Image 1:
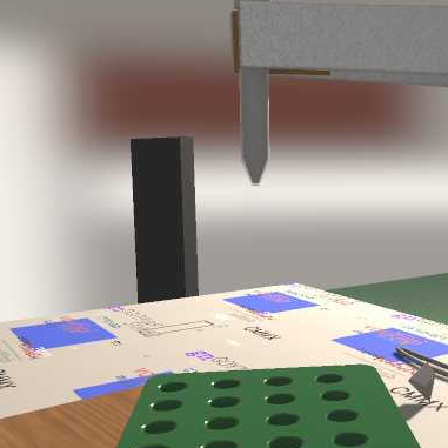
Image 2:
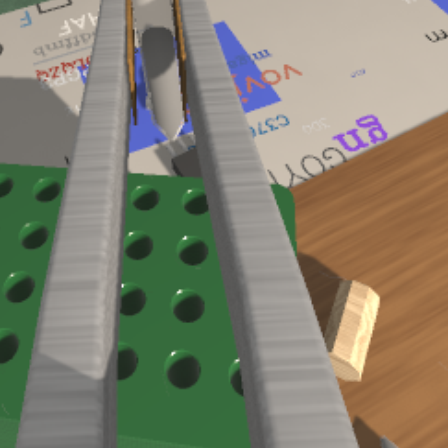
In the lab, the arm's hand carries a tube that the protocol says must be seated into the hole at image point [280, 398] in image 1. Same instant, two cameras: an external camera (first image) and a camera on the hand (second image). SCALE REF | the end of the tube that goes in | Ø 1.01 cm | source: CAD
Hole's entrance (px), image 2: x=187, y=305
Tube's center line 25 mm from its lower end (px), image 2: x=163, y=78
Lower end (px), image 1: x=255, y=185
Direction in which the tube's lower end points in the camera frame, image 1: [-0.01, 0.99, 0.16]
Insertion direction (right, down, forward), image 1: [0.00, 0.99, 0.13]

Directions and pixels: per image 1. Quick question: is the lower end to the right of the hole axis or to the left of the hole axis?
Left

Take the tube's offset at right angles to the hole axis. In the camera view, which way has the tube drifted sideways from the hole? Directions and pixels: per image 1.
To the left

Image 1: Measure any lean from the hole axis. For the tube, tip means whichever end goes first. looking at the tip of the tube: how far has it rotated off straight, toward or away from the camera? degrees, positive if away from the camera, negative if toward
+2°

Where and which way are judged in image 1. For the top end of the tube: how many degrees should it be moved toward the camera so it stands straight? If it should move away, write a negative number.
-2°
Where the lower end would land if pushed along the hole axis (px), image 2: x=185, y=285

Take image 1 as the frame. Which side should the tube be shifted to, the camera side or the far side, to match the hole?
The far side, 1 mm.

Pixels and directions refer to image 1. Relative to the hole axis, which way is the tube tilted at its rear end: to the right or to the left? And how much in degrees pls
0°
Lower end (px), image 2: x=171, y=137
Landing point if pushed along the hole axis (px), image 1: x=260, y=401
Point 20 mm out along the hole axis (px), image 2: x=184, y=274
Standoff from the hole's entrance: 8.0 cm
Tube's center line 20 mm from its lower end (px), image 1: x=254, y=128
